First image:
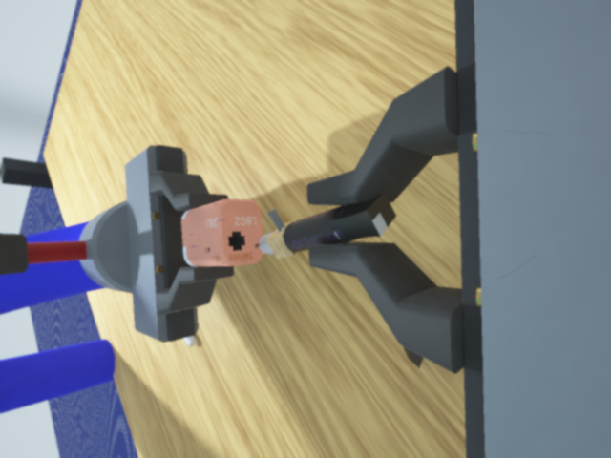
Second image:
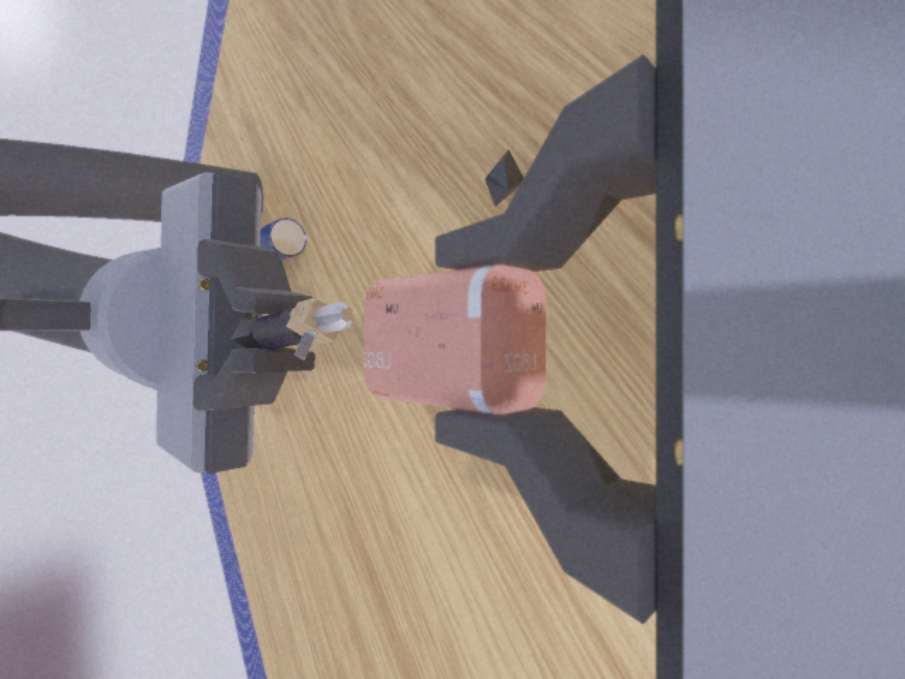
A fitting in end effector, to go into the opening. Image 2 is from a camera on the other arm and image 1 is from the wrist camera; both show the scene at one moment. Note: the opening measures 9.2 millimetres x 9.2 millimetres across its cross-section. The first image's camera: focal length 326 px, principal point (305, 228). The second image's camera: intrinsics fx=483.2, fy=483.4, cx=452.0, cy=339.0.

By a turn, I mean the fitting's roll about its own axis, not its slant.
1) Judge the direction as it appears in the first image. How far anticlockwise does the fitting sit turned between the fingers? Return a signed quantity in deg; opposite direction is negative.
30
